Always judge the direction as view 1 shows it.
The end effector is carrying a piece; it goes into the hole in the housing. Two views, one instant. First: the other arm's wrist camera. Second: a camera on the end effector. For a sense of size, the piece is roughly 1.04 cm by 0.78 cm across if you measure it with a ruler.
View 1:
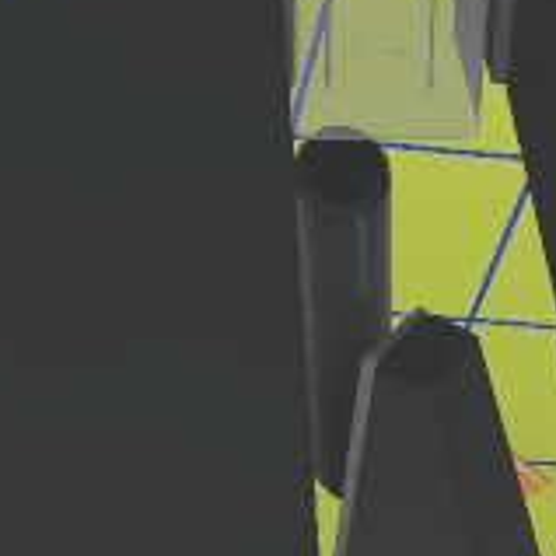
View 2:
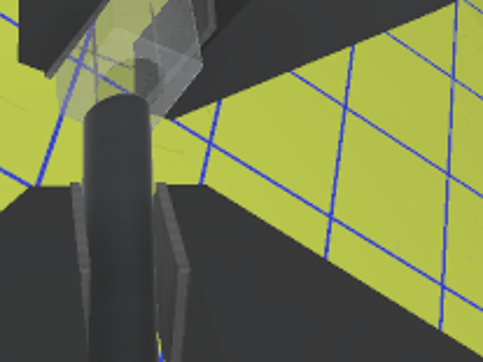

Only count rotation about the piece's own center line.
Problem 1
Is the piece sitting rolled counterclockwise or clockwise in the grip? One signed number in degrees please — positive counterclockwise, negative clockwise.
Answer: +28
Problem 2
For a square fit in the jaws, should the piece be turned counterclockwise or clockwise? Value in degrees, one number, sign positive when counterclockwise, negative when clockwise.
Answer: -28
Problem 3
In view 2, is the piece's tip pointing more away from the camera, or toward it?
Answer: away
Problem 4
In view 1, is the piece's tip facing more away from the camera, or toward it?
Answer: toward
